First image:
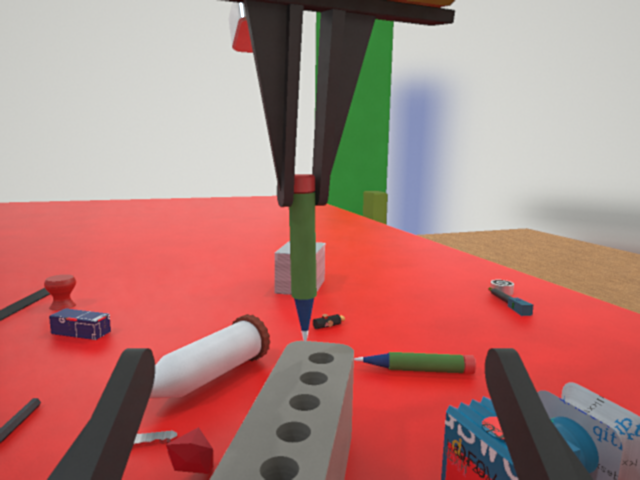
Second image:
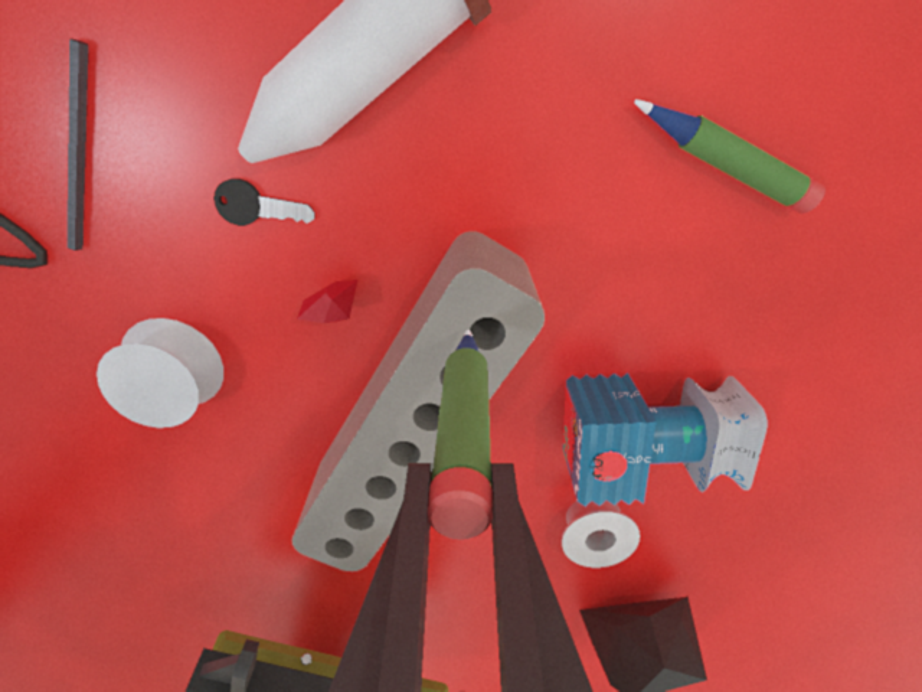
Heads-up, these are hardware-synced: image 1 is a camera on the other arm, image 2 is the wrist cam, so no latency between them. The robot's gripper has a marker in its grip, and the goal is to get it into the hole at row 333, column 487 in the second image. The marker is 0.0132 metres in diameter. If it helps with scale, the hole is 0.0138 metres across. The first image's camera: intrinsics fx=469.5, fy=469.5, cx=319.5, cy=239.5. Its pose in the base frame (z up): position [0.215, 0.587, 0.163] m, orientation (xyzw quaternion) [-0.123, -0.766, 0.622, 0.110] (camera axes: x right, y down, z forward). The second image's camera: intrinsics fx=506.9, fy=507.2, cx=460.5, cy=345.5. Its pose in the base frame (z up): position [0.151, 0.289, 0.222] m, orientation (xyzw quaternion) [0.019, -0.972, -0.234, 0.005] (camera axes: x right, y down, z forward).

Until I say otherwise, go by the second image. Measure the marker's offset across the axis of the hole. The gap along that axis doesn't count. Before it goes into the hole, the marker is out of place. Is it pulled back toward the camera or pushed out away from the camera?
Pulled back
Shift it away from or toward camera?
Away
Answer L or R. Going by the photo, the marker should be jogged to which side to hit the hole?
R
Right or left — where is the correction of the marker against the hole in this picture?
Right
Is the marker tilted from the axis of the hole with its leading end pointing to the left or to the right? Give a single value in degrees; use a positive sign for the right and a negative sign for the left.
2
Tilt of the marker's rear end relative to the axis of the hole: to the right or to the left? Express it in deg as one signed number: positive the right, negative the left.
-2
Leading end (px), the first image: [305, 341]
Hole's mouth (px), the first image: [321, 358]
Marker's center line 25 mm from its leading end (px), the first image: [304, 296]
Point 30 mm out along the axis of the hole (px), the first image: [322, 304]
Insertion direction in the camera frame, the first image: [-0.01, 0.98, 0.20]
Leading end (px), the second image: [468, 331]
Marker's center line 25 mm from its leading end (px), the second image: [466, 366]
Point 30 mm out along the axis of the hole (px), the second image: [491, 374]
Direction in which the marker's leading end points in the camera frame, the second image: [0.03, -0.45, 0.89]
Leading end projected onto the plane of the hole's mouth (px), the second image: [467, 321]
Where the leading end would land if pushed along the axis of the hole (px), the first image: [305, 356]
